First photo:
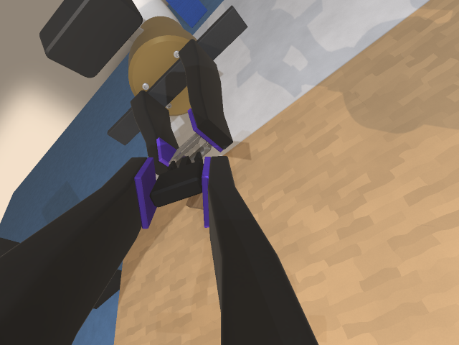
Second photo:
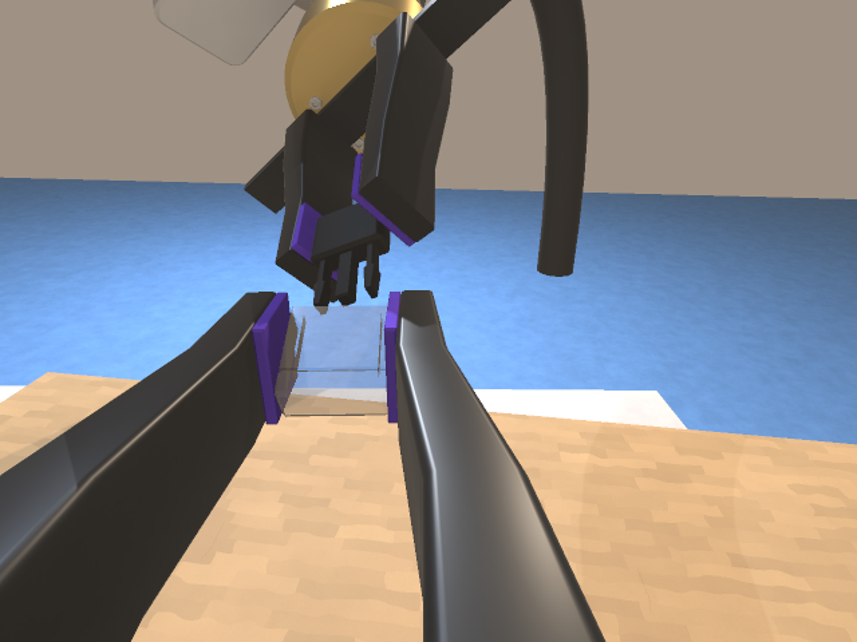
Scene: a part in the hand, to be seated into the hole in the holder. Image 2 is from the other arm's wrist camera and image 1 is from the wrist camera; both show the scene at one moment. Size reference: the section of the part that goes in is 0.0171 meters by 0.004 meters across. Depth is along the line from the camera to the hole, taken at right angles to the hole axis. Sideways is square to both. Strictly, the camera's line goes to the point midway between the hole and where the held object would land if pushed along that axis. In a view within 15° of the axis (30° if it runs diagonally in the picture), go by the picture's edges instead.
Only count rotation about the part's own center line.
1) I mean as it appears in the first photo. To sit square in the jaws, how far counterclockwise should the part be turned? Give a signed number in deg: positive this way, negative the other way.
-19.5
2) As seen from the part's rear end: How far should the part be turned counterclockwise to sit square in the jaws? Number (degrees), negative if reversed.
-19.5
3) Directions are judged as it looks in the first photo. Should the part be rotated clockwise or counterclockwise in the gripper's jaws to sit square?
clockwise
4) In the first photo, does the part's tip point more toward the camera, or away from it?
away
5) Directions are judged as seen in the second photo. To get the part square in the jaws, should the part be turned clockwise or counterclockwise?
counterclockwise
